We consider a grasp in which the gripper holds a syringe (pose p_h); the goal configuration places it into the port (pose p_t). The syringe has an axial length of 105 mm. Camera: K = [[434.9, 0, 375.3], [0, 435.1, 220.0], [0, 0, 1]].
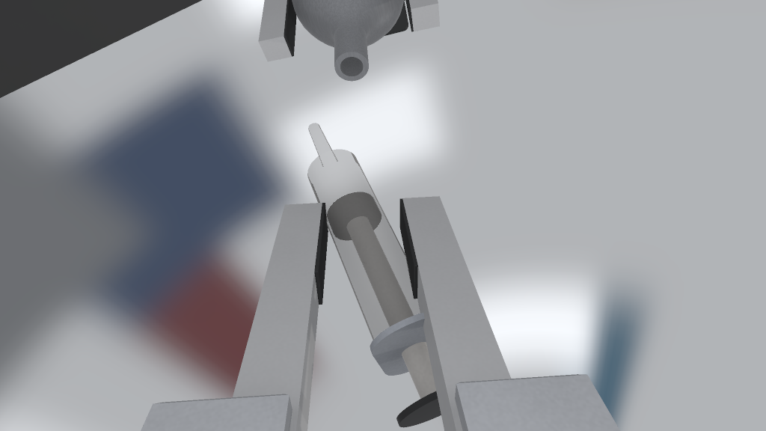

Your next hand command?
Swing the syringe's tail end 18° left and 4° away from the camera, pivoting on its leading end. Move the syringe 15 mm right and 2 mm toward the camera. Then push it straight in.

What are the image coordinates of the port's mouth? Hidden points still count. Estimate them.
[351, 66]

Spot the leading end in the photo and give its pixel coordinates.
[313, 127]

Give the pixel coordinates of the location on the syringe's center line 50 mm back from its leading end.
[360, 230]

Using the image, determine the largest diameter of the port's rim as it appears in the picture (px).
23 px

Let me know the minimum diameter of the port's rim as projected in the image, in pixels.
19 px

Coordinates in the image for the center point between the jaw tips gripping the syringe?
[363, 215]

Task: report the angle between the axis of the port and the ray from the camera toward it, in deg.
36°

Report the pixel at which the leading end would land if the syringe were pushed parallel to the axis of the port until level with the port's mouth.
[315, 71]
